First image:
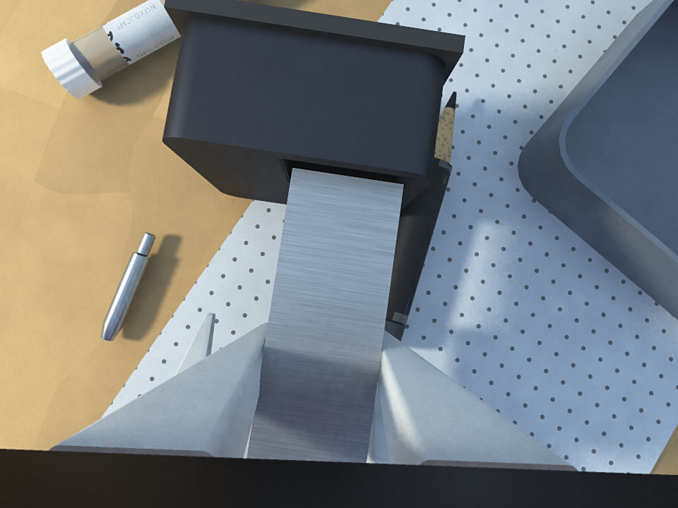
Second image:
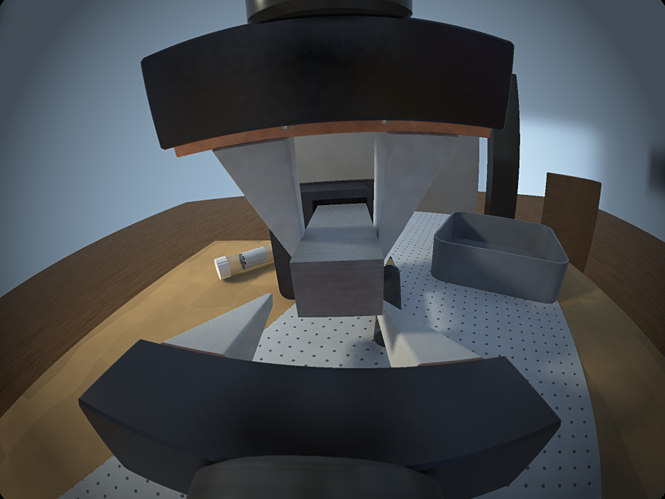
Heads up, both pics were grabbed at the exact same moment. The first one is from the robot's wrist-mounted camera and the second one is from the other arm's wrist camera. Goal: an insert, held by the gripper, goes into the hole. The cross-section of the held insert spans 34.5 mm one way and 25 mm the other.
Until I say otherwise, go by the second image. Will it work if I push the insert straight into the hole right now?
Yes. It's lined up and straight, so slide it straight in.
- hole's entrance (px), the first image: (343, 180)
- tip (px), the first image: (346, 185)
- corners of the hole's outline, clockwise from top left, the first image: (281, 159), (410, 178), (394, 197), (289, 181)
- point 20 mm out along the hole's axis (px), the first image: (335, 239)
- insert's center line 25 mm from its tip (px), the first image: (335, 258)
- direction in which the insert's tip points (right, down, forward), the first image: [0.14, -0.99, 0.09]
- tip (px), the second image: (342, 221)
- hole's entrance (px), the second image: (341, 219)
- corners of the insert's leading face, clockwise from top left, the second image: (317, 205), (365, 203), (366, 236), (320, 238)
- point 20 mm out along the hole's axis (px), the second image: (340, 227)
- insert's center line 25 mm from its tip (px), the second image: (341, 231)
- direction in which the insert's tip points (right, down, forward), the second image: [0.05, -0.38, 0.92]
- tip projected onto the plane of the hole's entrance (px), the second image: (342, 220)
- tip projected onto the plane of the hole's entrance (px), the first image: (346, 181)
